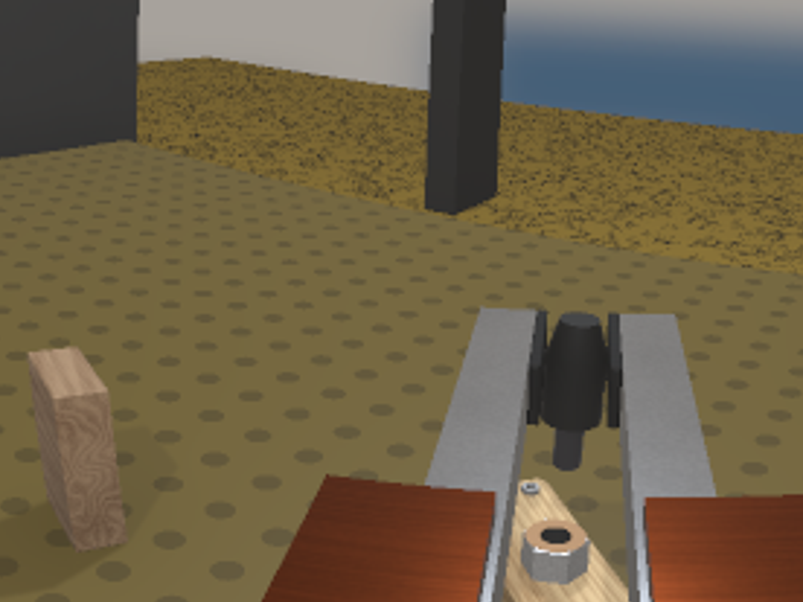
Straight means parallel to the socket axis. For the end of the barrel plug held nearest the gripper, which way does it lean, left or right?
right
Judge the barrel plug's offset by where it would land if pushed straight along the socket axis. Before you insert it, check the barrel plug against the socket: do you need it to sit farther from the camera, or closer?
Closer
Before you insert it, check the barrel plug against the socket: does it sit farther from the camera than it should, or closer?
Farther
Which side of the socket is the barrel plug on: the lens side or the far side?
the far side
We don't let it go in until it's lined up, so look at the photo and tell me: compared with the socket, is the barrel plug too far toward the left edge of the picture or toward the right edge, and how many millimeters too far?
Toward the right edge, 1.1 mm
